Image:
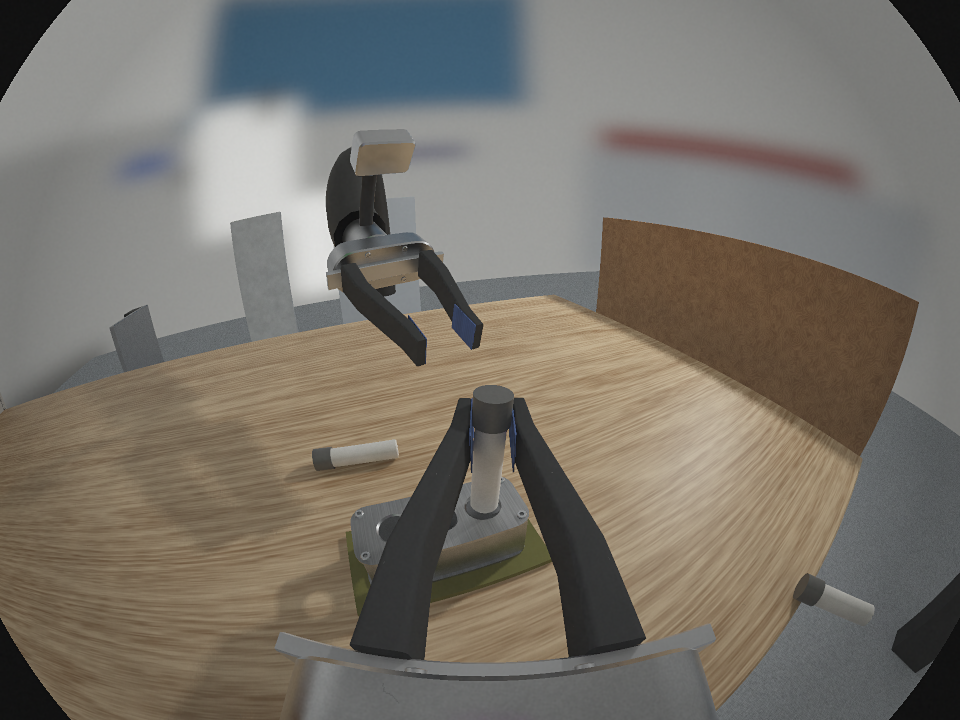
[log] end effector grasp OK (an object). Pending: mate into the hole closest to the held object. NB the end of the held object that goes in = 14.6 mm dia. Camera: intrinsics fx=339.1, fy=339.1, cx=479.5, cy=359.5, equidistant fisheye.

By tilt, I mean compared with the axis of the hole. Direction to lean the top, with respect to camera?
Toward the camera.
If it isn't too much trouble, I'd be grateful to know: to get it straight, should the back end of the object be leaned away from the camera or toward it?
Toward
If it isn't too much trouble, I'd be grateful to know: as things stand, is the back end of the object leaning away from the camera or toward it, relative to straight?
Away
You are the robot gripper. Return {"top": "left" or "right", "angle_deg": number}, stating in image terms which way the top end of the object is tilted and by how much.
{"top": "right", "angle_deg": 4}
